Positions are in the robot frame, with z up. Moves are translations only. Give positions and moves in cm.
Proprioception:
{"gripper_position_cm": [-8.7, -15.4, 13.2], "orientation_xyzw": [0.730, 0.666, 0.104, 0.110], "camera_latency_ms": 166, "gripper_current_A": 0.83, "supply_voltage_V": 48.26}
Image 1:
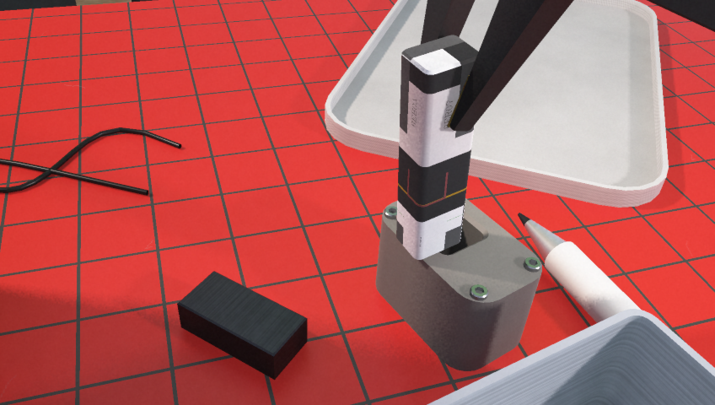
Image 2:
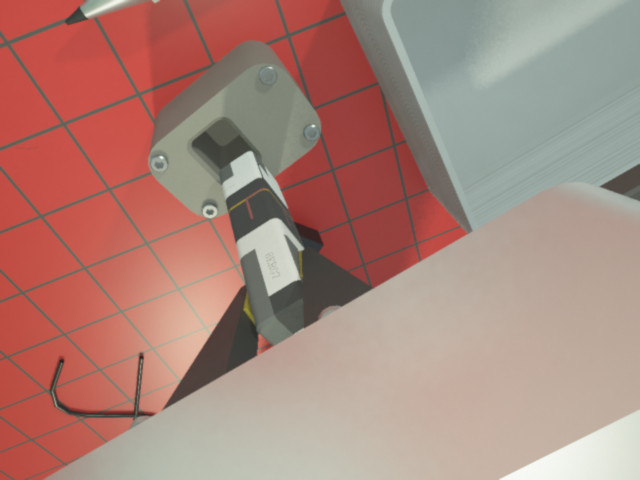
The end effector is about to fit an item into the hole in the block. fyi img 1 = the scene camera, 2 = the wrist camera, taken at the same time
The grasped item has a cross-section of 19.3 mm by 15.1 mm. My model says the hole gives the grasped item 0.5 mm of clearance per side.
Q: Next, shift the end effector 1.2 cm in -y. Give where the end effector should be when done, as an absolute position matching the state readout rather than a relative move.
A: [-8.7, -16.6, 13.2]
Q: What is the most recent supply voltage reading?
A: 48.26 V
